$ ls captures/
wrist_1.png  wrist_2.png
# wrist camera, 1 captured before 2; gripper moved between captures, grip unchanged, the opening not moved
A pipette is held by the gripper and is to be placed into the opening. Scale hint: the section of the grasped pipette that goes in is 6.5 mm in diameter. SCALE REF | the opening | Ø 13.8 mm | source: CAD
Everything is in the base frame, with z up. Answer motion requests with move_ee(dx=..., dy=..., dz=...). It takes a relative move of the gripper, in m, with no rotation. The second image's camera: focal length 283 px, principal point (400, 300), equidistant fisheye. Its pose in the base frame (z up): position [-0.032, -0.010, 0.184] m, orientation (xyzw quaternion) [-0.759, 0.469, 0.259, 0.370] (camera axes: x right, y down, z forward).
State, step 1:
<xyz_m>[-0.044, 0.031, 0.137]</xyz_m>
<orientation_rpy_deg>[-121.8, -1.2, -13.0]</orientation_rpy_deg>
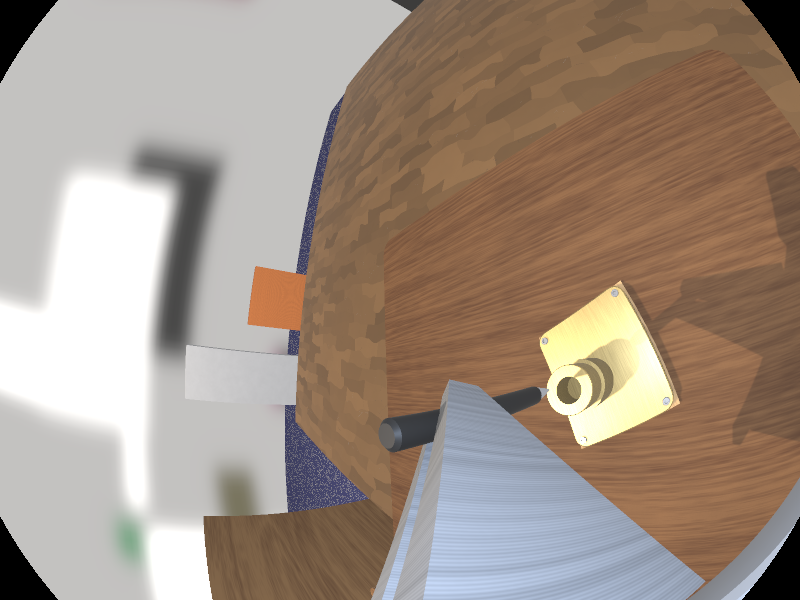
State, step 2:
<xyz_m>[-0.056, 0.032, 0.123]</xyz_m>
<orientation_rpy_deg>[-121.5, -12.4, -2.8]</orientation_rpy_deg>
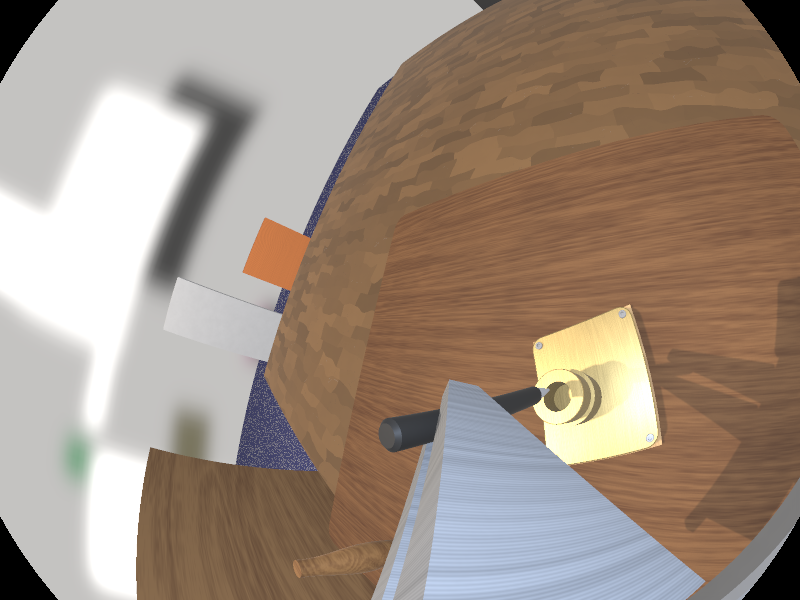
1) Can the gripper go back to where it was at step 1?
move_ee(dx=0.012, dy=-0.001, dz=0.014)
